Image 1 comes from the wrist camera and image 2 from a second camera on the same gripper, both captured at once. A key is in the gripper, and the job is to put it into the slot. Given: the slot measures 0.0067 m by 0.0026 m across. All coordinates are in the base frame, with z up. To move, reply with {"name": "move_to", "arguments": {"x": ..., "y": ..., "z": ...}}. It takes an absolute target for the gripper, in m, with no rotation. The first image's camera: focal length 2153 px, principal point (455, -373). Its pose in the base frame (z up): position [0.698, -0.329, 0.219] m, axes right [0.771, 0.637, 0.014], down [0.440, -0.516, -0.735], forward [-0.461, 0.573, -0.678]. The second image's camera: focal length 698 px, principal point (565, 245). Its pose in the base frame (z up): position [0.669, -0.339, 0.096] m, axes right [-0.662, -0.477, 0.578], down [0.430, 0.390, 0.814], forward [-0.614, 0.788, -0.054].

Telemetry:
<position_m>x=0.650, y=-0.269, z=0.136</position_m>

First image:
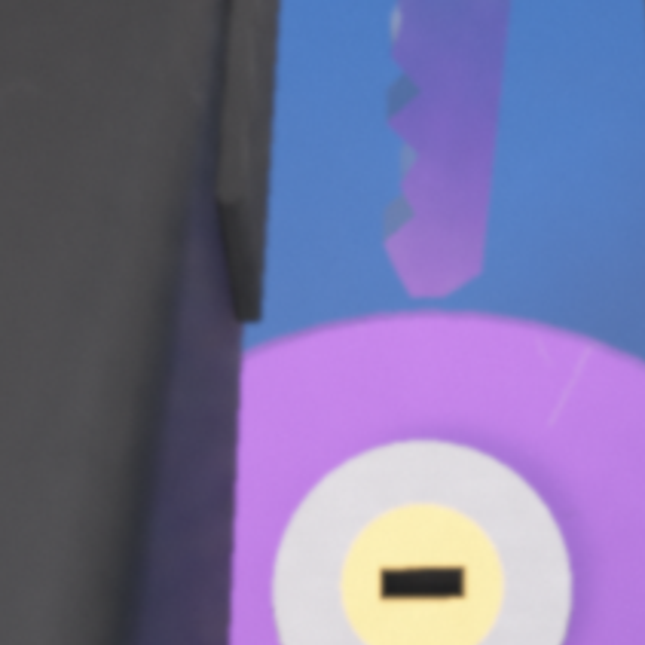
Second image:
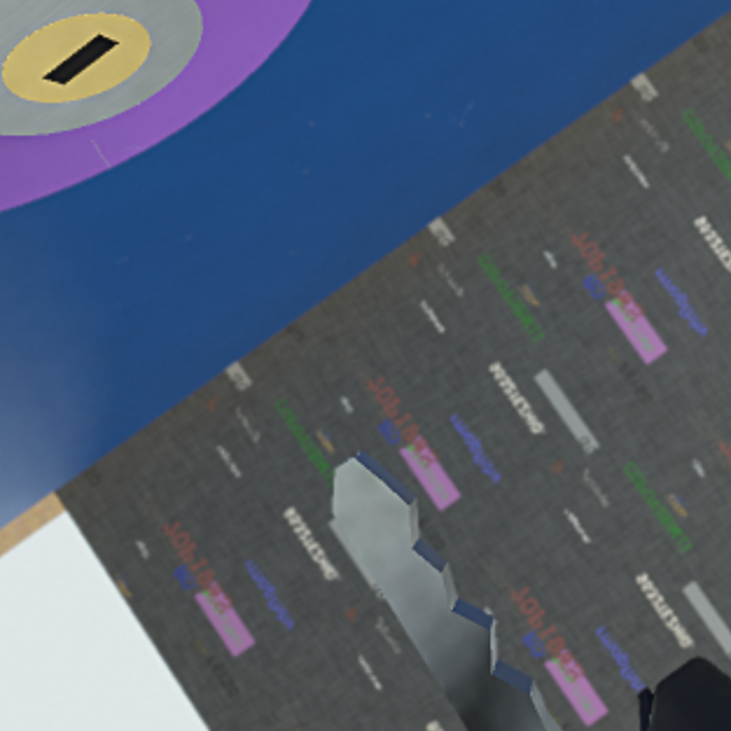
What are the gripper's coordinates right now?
x=0.650, y=-0.269, z=0.136

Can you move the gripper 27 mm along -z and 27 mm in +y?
{"name": "move_to", "arguments": {"x": 0.650, "y": -0.242, "z": 0.109}}
